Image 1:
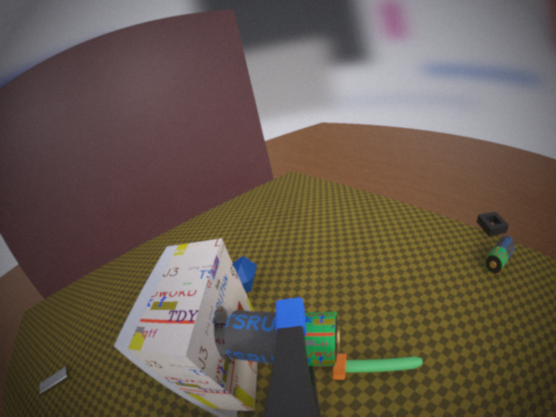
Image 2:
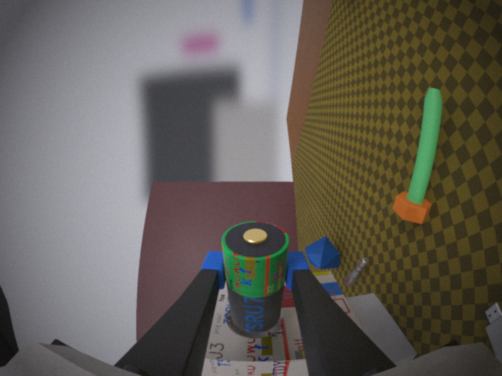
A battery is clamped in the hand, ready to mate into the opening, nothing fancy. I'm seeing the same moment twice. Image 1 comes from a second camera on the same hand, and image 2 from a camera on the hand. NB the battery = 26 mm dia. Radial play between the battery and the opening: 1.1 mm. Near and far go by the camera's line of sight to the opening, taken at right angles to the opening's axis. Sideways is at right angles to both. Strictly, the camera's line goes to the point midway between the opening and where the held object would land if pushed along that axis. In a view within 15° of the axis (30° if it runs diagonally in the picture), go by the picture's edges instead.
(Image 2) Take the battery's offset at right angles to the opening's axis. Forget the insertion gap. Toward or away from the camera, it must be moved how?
Away from the camera
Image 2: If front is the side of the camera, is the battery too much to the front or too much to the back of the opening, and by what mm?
Too much to the front, 1.9 mm.
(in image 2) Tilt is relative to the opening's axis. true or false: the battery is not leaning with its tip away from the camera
false
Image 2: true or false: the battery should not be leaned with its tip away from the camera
true
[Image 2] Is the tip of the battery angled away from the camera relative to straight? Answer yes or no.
yes
